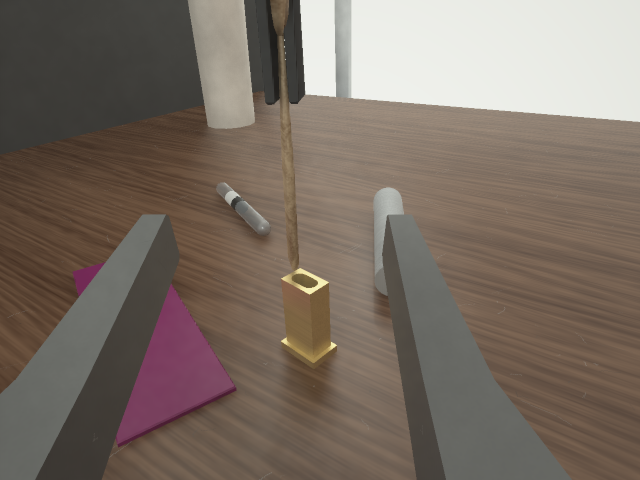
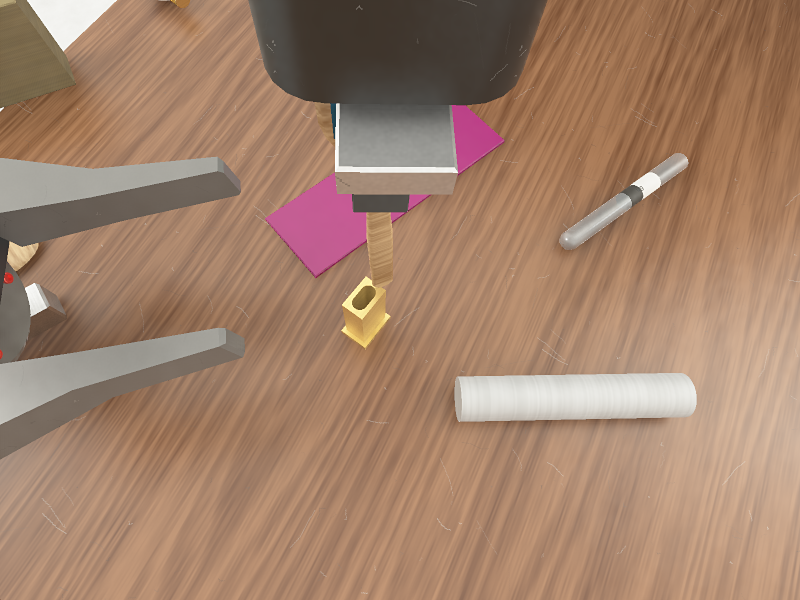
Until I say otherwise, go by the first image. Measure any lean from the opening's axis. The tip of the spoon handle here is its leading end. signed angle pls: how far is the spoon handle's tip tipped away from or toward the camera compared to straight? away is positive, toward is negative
+2°

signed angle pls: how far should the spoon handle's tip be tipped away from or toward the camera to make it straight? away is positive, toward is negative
-2°

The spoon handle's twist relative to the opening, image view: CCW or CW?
CW

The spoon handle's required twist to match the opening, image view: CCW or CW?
CCW

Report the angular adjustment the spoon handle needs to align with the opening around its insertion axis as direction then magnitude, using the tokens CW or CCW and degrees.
CCW 31

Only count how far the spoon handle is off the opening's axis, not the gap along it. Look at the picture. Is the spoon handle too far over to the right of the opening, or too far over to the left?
left

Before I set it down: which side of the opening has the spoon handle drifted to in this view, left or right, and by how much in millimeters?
Left, 4 millimeters

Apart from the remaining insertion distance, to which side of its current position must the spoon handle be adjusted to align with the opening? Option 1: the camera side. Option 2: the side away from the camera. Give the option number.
1

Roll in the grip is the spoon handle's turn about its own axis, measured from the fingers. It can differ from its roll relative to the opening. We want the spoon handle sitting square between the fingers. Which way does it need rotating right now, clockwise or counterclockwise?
It needs rotating clockwise, by 20°.
